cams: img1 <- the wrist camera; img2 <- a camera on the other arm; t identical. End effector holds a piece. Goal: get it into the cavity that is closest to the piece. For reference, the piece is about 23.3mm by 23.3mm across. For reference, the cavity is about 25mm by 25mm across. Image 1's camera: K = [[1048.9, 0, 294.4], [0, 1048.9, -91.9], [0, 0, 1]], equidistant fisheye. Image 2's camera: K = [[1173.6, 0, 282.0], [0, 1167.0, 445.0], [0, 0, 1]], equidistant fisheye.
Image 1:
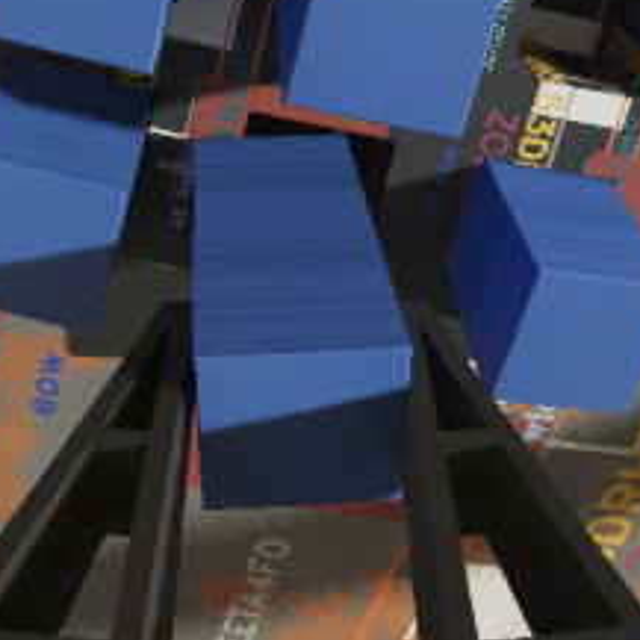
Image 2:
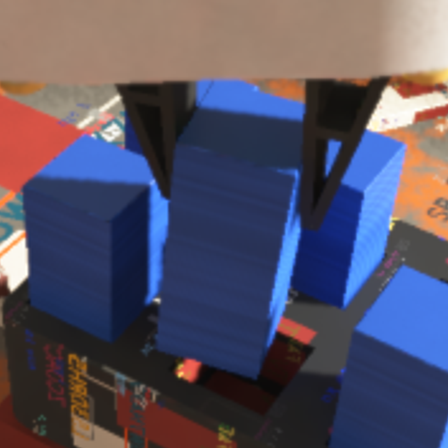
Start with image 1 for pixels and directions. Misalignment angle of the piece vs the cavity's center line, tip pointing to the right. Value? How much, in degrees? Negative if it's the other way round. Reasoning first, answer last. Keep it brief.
Tip at [270, 201]
50 mm back along its center line: [296, 392]
If it were straight, that would be at [277, 390]
The difference has a component of 19.3 px to the right
At about 8.51 px/mm, that's 19.3 / 8.51 = 2.3 mm
Its rear end leans asin(2.3 / 50) = 3° that way, so its tip points to the left
So: -3
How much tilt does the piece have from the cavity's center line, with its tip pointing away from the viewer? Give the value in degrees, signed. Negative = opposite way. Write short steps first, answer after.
If it were straight, the piece would be seen about 27° from end-on
It's seen about 28° from end-on
Its rear end leans 28 - 27 = 1° away from the viewer, so its tip points toward the viewer
So: -1
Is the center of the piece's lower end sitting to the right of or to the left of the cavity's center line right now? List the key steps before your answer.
Tip at [270, 201], cavity at [306, 192]
Gap along the axis ≈ 6.1 mm
Pushed straight in, it lands at [270, 185]
Its miss has a component of 35.3 px to the left
Scale that way ≈ 6.04 px/mm
Offset = 35.3 / 6.04 = 5.8 mm
So: left
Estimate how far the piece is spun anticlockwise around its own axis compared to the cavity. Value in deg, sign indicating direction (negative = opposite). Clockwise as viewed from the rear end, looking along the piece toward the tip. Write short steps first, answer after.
Across its tip, its midline runs from [197, 203] to [343, 199]
Matched to the cavity, that would run from [199, 188] to [341, 213]
So it's rolled about 14° anticlockwise
So: +14
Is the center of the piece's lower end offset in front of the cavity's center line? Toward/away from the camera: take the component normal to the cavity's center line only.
yes
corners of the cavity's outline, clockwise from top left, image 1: [249, 110], [398, 140], [359, 268], [216, 241]
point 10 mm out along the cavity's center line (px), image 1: [309, 220]
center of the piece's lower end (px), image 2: [221, 329]
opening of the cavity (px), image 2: [242, 358]
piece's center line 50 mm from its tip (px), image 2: [247, 157]
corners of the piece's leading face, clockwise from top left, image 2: [188, 282], [283, 309], [256, 380], [155, 350]
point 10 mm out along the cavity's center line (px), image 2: [245, 328]
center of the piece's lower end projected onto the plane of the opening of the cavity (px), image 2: [219, 347]
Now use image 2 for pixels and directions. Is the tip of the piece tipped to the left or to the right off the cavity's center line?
left
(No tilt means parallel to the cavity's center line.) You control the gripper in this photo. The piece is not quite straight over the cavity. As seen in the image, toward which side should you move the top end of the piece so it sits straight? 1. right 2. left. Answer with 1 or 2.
2
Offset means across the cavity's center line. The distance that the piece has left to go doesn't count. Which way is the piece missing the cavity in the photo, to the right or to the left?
It's missing it to the left.
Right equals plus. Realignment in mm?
5.5 mm
